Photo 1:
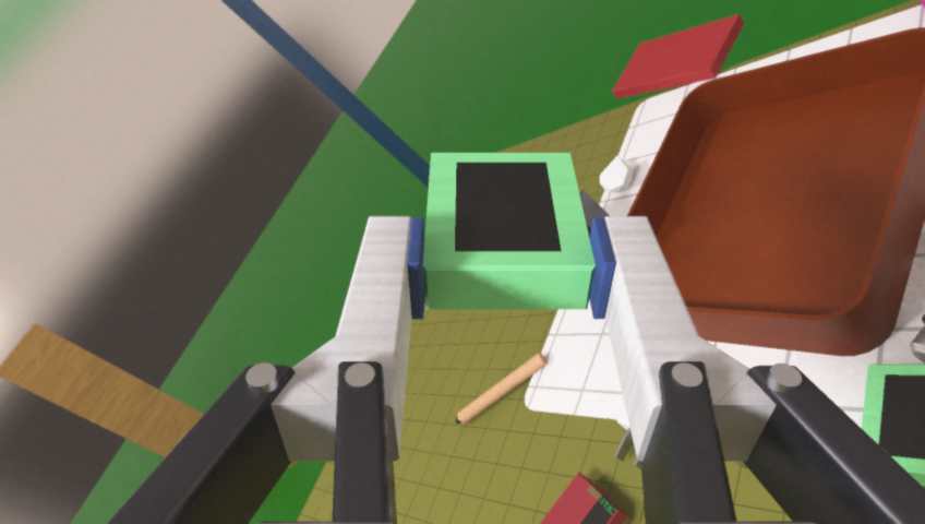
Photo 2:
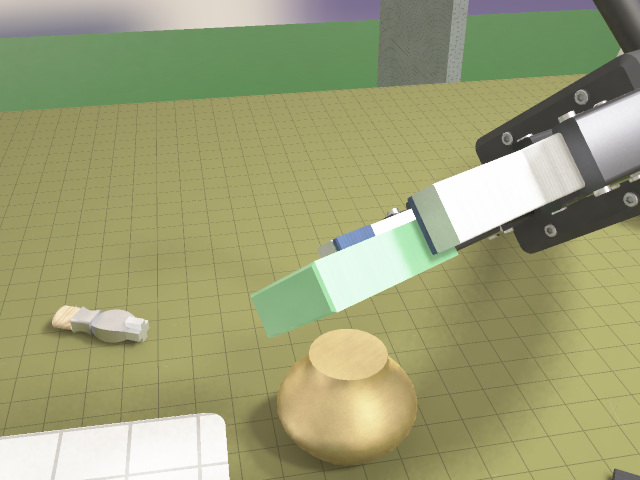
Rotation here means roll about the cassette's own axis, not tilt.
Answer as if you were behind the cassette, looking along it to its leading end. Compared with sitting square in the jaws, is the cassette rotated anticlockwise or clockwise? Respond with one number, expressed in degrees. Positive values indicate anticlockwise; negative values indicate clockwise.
0

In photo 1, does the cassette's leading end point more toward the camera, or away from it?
Away

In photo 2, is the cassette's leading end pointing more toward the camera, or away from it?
Toward

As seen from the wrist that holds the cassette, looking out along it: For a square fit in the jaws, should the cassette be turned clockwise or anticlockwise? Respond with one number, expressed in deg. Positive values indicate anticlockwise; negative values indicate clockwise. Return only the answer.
0
